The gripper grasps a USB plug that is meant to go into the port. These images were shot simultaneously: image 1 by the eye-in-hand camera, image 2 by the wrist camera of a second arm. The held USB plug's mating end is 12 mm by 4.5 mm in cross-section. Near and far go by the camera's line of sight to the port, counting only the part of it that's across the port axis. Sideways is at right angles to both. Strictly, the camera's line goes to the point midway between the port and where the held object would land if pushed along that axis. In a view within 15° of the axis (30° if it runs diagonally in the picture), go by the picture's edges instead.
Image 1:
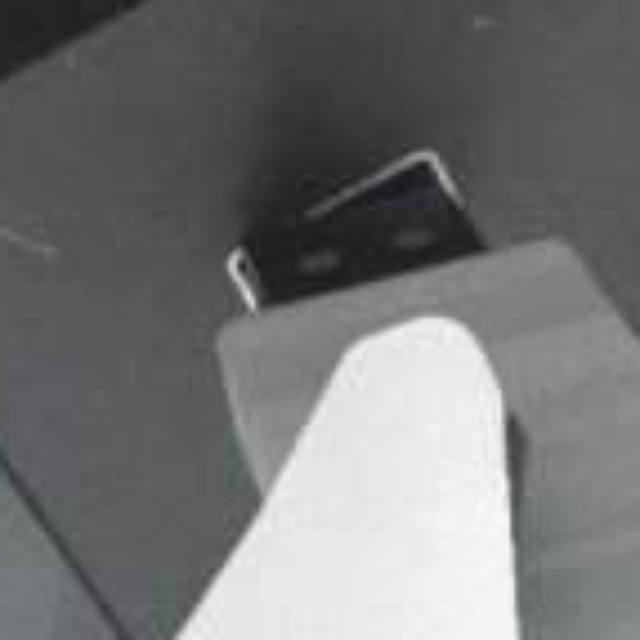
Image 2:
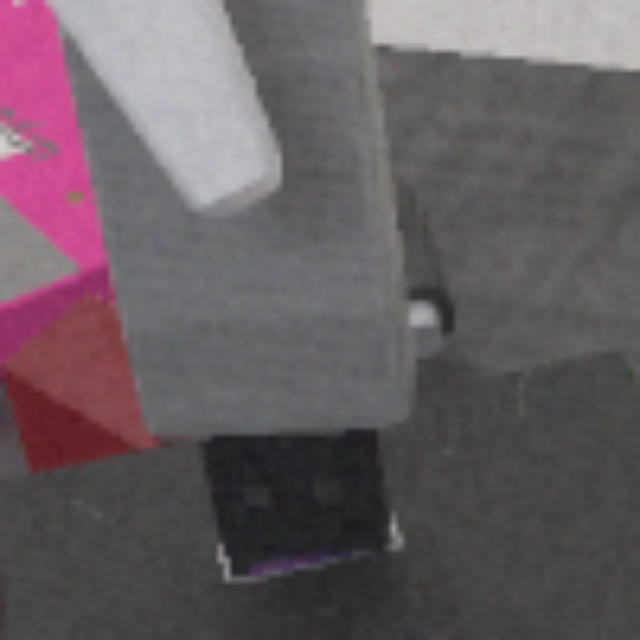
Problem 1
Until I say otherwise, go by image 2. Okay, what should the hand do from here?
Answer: Turn the USB plug 16° counterclockwise, as seen from its back end. Then push it straight in.
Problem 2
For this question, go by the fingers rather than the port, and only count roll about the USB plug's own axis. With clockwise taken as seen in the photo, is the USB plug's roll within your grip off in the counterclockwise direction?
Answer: No
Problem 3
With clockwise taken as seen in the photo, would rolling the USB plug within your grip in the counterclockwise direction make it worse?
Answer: No
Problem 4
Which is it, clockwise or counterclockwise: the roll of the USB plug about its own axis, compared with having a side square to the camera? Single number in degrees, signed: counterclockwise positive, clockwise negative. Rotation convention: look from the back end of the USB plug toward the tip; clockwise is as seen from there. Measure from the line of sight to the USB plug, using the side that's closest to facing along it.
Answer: -14
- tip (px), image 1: (349, 243)
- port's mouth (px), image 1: (348, 242)
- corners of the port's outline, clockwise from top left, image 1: (231, 261), (427, 153), (462, 223), (271, 328)
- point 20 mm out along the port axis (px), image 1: (439, 408)
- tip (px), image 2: (307, 537)
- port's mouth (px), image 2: (308, 544)
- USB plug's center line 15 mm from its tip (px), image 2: (276, 368)
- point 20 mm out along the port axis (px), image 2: (265, 315)
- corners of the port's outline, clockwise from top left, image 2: (222, 542), (384, 507), (396, 545), (231, 582)
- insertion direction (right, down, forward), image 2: [0.08, 0.81, 0.59]
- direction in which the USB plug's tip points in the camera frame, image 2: [0.08, 0.81, 0.58]
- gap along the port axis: 0 mm
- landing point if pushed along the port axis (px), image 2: (308, 542)
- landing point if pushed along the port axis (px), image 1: (347, 239)
